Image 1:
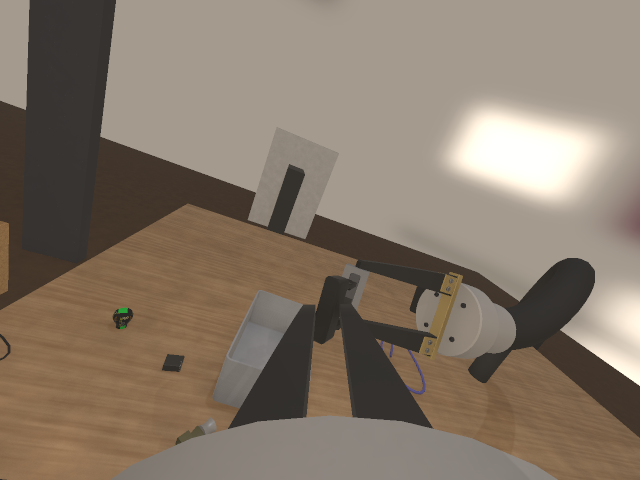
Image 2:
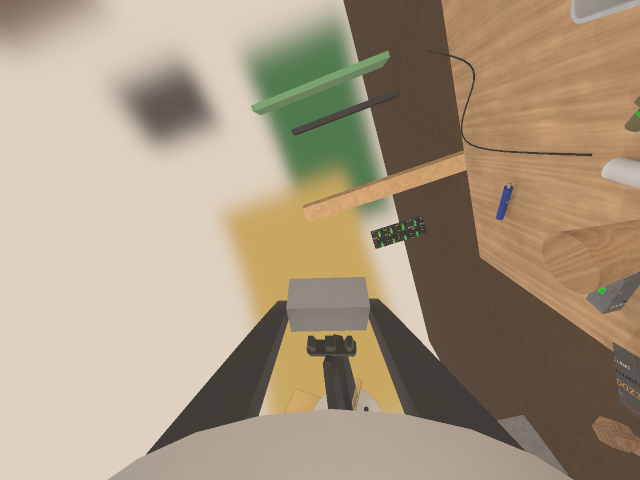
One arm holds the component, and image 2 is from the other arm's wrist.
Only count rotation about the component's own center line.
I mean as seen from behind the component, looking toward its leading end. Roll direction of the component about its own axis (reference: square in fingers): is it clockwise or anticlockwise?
clockwise
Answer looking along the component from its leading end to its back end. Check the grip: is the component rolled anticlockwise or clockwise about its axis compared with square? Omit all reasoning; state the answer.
anticlockwise
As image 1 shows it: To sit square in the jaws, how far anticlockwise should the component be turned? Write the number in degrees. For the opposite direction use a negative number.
+19
